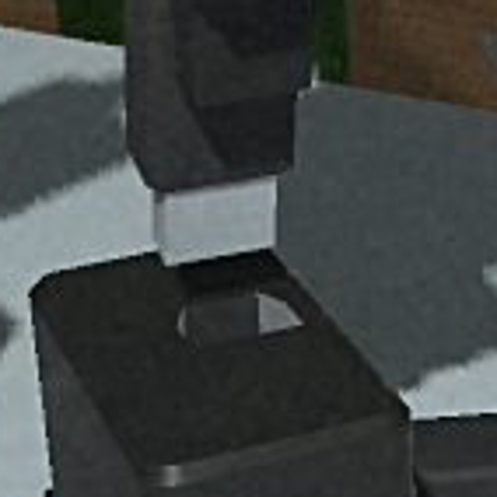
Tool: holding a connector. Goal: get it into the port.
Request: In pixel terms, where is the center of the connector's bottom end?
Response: (208, 233)
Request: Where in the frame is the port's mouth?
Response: (234, 318)
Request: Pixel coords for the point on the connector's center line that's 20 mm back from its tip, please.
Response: (210, 122)
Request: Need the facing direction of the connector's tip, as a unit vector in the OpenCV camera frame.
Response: [-0.09, 0.78, 0.62]
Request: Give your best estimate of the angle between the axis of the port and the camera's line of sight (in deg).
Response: 62°
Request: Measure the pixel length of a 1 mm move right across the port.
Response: 6.7
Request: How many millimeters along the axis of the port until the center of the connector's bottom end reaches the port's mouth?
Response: 13 mm
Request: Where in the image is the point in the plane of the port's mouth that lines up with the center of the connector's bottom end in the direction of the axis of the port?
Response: (214, 307)
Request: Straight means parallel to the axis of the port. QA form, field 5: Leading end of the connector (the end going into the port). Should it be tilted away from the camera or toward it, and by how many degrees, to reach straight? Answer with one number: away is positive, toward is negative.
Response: -13°
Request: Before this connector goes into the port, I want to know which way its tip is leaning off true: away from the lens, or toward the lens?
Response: Away from the lens
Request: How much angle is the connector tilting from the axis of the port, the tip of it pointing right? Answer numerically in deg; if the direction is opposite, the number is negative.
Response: -4
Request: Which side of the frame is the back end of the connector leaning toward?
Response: Right
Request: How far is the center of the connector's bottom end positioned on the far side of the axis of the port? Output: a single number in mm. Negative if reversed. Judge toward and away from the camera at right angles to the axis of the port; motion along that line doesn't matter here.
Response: +4
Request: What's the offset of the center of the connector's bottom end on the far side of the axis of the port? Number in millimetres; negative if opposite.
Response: +4
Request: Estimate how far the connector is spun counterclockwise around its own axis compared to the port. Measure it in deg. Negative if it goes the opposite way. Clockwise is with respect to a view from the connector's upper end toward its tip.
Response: -2
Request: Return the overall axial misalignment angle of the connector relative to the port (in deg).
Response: 13°
